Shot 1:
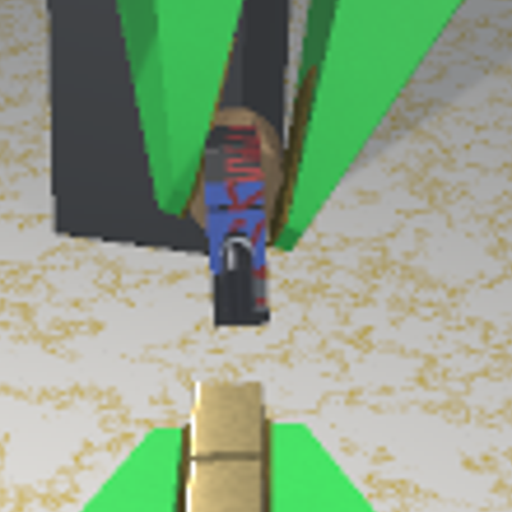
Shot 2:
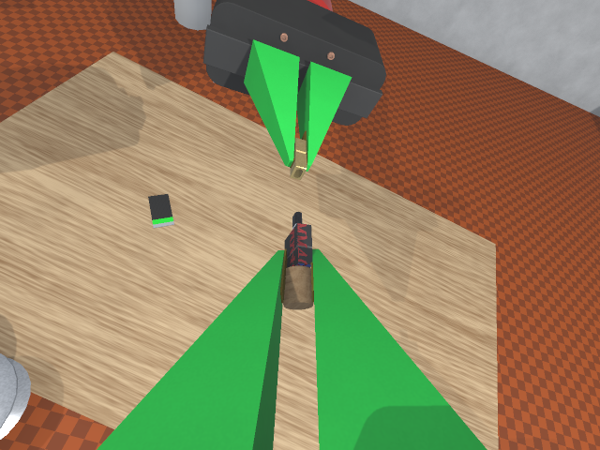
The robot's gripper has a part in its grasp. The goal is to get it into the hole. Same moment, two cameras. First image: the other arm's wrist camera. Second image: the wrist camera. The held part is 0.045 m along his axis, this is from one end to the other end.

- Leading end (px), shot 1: [238, 294]
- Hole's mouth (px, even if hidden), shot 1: [231, 423]
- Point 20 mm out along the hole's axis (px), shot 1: [233, 317]
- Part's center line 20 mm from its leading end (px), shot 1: [237, 223]
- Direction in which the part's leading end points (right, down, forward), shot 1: [0.01, 0.44, -0.90]
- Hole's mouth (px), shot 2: [298, 173]
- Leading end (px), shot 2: [297, 215]
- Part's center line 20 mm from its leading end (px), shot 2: [297, 251]
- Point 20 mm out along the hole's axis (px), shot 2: [298, 202]
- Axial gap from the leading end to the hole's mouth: 27 mm
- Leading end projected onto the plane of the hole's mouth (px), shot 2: [296, 174]
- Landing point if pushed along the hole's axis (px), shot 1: [236, 434]
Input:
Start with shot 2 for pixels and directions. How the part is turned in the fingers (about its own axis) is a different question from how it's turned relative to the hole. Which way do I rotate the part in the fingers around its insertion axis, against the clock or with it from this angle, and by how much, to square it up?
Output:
Against the clock, 23°
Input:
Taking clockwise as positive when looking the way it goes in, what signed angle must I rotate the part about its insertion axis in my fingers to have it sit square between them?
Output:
-23°
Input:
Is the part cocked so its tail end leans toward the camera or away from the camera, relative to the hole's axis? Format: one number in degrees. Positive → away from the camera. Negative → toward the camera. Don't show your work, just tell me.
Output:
4
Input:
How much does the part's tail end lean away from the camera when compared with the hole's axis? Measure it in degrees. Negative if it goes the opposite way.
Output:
4
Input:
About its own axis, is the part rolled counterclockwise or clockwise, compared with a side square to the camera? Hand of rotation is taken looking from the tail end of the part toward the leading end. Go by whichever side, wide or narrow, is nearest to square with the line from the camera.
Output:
Clockwise
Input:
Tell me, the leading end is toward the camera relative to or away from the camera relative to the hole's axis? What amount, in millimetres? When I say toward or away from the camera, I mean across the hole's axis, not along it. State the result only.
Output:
Away, 1 mm
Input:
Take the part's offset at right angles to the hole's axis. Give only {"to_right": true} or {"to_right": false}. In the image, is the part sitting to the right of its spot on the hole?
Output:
{"to_right": false}
